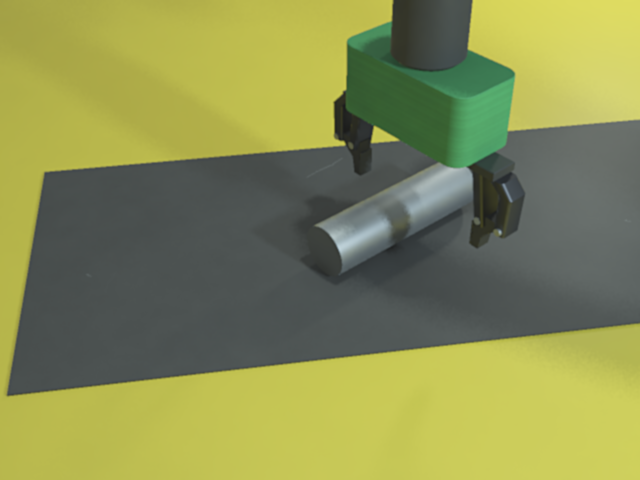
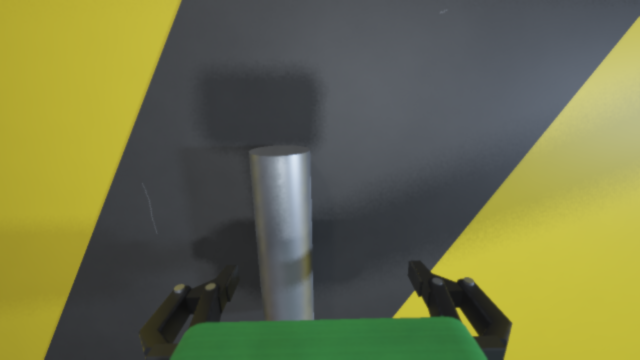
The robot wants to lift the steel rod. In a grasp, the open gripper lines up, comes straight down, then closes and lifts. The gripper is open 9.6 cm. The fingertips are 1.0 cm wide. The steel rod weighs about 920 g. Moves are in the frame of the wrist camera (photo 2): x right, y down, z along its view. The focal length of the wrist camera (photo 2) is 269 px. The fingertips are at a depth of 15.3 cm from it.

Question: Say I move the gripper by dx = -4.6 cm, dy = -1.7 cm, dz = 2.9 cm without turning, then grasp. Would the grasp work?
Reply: Yes.

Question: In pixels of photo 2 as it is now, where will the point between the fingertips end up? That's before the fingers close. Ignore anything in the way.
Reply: (254, 231)

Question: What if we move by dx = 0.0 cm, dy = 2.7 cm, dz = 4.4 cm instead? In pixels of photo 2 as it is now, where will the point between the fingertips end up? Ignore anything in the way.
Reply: (322, 287)

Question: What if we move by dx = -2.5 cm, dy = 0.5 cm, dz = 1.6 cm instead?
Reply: (283, 269)

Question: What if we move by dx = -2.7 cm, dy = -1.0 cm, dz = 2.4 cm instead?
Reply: (282, 242)

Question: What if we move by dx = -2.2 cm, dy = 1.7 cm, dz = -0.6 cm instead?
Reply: (283, 305)

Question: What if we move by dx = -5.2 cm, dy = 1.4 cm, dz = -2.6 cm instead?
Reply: (214, 318)

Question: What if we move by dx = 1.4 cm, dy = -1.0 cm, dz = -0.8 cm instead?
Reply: (349, 255)

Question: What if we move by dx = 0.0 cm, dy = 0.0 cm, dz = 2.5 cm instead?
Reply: (322, 257)
